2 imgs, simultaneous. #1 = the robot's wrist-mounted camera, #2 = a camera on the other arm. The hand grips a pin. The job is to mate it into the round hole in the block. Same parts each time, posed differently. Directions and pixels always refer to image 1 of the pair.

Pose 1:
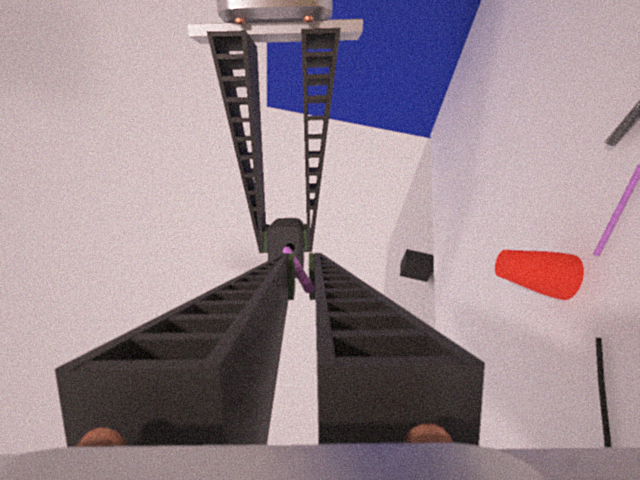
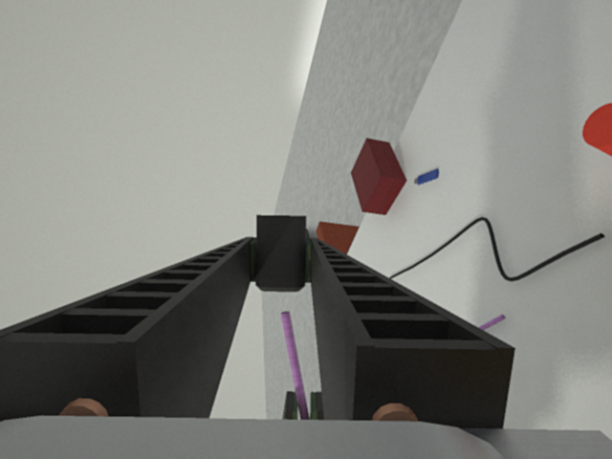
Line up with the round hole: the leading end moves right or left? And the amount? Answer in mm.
1.2 mm right
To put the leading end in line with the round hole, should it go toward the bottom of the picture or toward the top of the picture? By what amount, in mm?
0.6 mm down
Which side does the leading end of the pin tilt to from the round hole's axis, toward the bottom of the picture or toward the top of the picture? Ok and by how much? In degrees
1.5° up
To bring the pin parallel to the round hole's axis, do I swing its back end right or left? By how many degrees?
11.3° left

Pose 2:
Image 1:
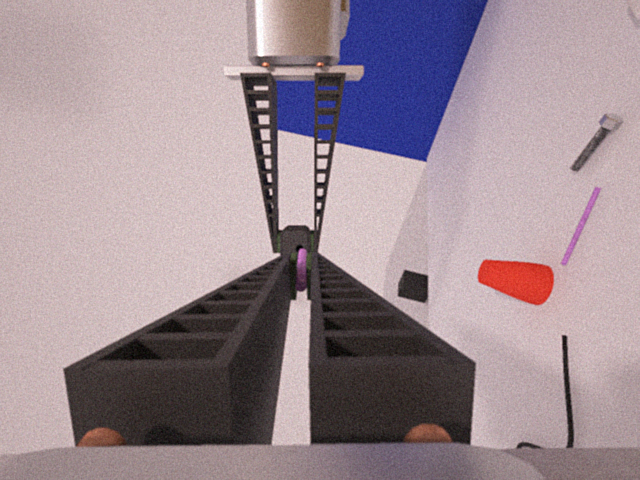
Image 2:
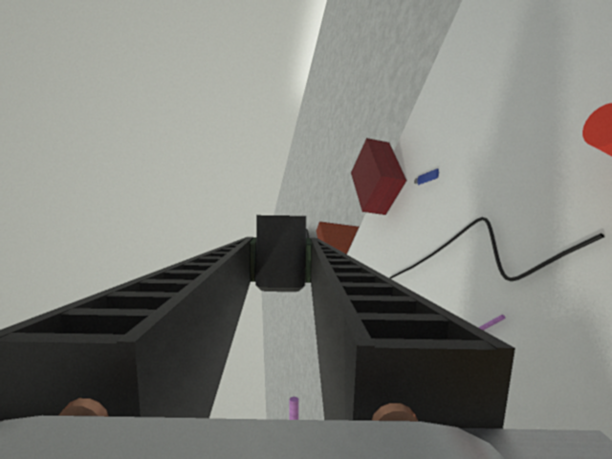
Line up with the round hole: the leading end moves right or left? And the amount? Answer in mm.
3.7 mm left
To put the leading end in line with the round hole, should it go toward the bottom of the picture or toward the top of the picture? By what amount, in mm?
4.6 mm down
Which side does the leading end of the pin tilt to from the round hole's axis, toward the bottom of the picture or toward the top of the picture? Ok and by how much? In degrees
3.0° up
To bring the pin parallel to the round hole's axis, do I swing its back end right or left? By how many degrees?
1.0° left

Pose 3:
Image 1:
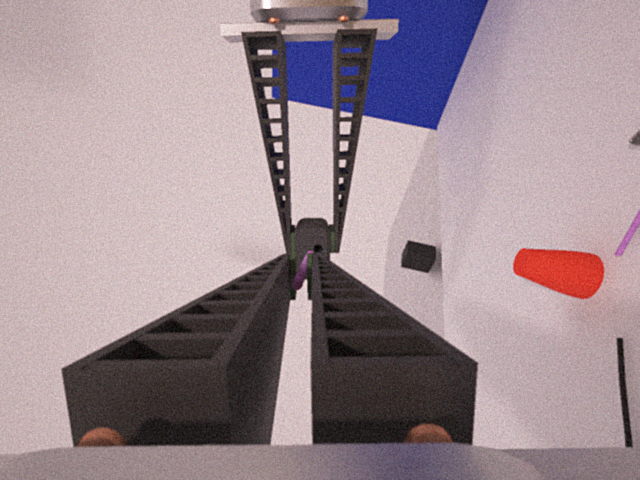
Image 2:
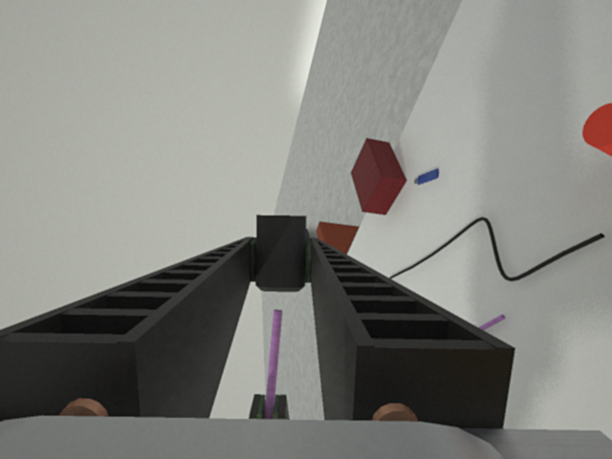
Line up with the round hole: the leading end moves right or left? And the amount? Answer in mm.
4.5 mm right
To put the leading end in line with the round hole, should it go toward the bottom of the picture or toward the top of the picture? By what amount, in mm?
0.7 mm up
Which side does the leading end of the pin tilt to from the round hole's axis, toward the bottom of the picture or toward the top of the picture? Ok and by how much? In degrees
3.3° down
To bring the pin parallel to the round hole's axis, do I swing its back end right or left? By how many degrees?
4.1° right

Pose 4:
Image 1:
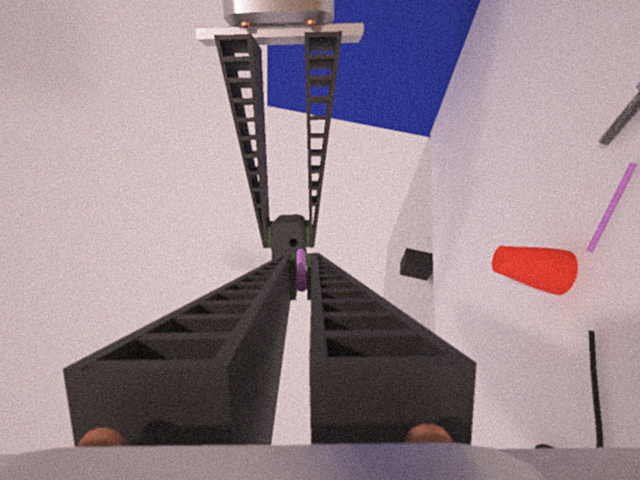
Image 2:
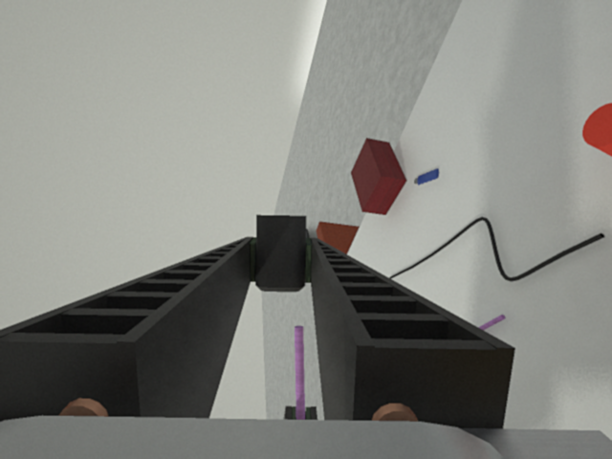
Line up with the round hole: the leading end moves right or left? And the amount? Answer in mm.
5.5 mm left
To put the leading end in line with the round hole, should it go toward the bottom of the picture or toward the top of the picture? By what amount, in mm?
2.1 mm up
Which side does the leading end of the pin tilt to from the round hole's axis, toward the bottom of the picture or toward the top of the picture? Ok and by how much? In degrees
0.3° down
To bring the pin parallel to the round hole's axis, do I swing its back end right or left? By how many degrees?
2.1° left
